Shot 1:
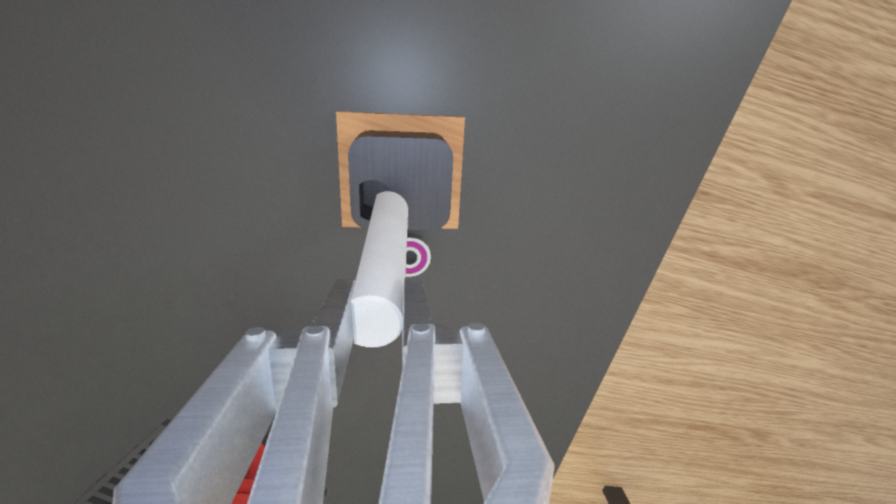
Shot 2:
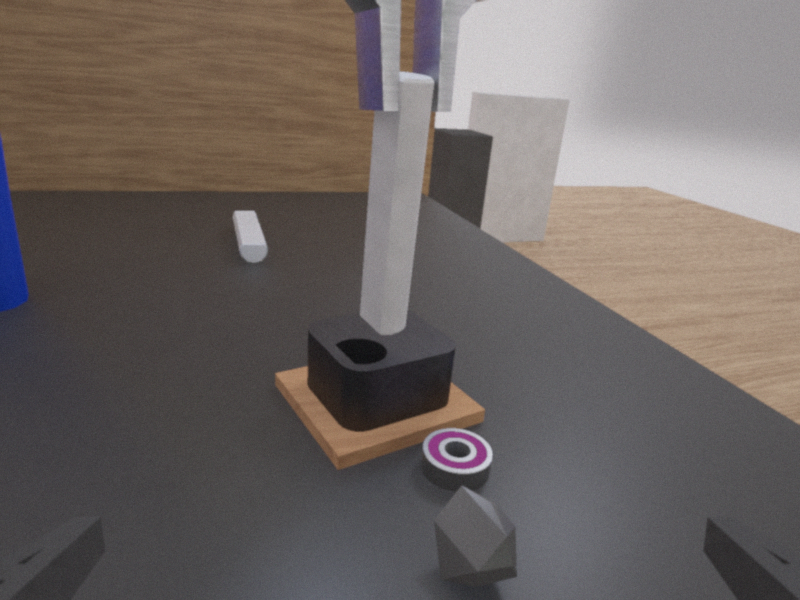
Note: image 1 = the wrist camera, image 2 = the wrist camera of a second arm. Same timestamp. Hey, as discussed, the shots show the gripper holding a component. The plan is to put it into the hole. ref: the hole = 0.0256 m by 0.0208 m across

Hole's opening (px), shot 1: x=372, y=200
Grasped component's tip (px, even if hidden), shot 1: x=388, y=209
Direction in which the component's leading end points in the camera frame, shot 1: [-0.07, -0.46, 0.88]
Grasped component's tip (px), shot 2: x=381, y=323
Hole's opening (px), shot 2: x=359, y=350
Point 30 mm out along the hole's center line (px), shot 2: x=363, y=291
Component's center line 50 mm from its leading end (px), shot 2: x=390, y=221
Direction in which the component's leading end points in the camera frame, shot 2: [-0.10, 0.88, 0.47]
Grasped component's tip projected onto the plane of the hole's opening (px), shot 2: x=379, y=347
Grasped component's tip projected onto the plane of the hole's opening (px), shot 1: x=389, y=203
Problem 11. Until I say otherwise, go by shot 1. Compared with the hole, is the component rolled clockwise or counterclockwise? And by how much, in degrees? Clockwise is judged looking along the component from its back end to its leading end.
Counterclockwise, 0.9 degrees
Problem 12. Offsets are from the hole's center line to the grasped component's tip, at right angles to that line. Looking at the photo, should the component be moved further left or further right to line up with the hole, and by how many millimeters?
Further left, 9.9 mm
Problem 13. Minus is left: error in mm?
9.9 mm
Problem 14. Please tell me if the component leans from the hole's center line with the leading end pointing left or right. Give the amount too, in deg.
Right, 0.8 degrees
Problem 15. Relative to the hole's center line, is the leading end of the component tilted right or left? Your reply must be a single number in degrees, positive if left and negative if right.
-0.8
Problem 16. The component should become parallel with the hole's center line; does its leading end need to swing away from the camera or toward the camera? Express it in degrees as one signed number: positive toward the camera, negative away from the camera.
-5.1
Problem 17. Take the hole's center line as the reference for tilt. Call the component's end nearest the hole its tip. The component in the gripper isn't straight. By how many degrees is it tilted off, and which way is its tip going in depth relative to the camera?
5.1°, tip toward the camera
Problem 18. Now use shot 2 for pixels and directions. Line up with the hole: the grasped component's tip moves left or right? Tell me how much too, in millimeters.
Left, 9.1 mm
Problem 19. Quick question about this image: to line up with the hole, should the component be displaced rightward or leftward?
It should be displaced leftward.
